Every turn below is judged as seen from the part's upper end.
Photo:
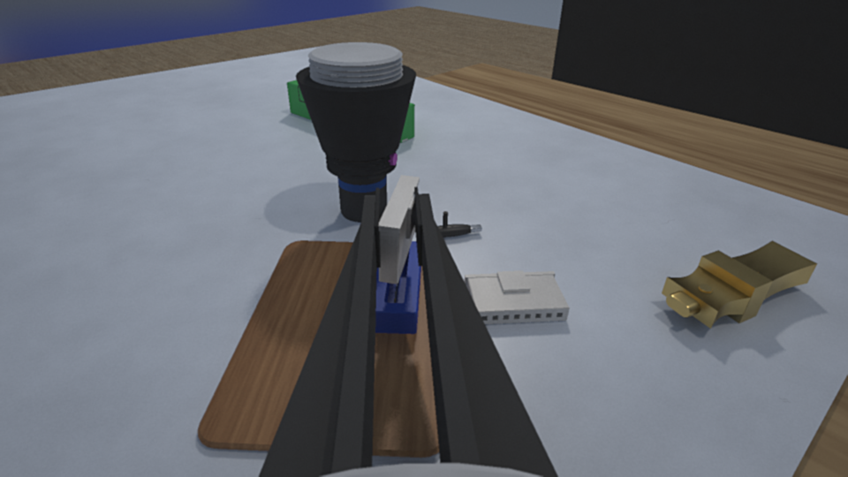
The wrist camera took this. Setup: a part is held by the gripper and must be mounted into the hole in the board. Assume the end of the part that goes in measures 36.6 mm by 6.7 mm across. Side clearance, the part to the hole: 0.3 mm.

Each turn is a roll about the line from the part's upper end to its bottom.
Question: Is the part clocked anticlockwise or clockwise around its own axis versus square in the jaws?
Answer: clockwise
